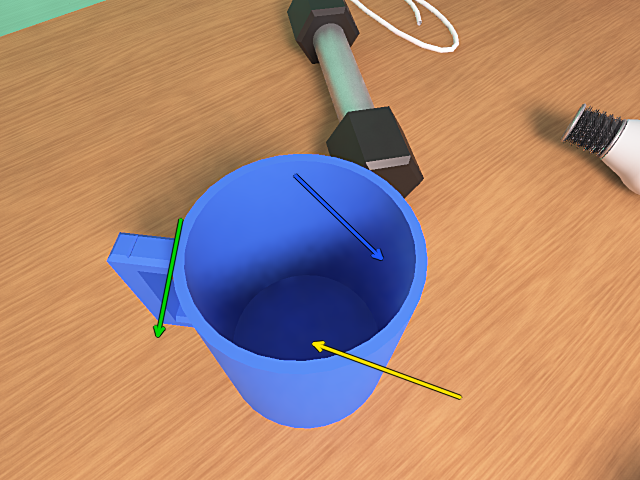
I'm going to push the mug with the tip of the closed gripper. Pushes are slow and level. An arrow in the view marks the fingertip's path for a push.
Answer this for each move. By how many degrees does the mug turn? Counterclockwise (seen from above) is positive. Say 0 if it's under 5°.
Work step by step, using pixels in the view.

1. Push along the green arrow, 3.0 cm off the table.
Center of mass: (290, 310)
Path: (180, 219) to (157, 335)
Looking along the push, its line passes 5.7 cm right of the center of mass.
Pushing on the right turns it counterclockwise.
Answer: 33
